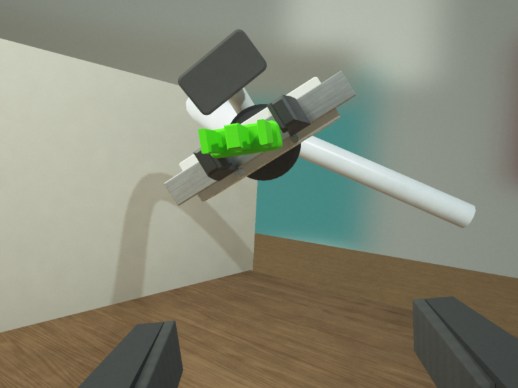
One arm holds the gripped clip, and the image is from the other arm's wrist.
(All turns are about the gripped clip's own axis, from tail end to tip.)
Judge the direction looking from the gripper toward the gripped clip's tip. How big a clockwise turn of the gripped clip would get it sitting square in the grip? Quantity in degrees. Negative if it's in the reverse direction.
+23
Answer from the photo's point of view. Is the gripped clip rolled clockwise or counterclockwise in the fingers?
clockwise
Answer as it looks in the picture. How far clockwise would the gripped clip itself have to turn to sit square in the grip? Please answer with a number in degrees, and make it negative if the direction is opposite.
-23
